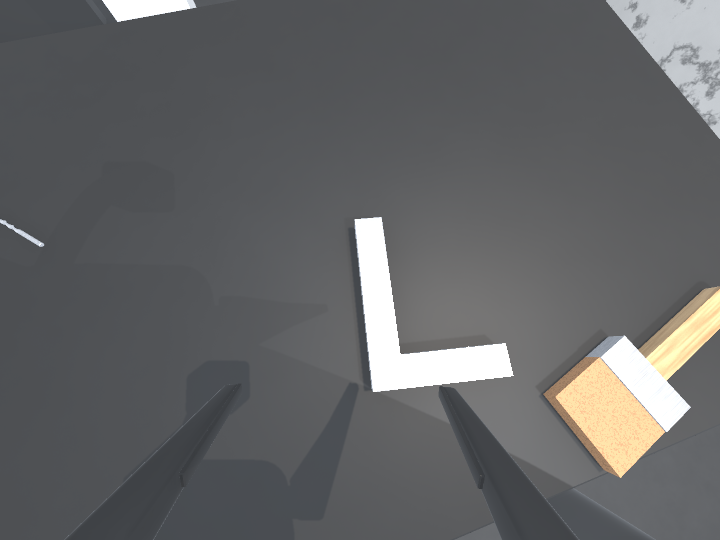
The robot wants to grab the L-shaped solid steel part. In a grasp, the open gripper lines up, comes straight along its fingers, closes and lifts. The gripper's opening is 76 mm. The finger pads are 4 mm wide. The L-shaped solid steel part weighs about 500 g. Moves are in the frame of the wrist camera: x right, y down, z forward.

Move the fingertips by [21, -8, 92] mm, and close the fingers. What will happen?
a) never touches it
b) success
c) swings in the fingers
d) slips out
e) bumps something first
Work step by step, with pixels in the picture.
Open fingertips: [326, 322] and [431, 323]
Their height above the table: 10 mm
Way in: clear.
The fingers overlap it by 7 mm from their tips.
Width at the pads: 22 mm
Once gripped, the pads press on it about 5° from head-on.
Weight: about 500 g
Center of mass: [403, 322]
The pads can hold that.
Answer: b

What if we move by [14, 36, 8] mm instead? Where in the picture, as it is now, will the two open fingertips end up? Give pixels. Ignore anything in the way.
[283, 466] and [465, 468]

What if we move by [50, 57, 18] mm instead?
[371, 496] and [537, 497]

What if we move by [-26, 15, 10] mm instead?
[189, 414] and [370, 416]
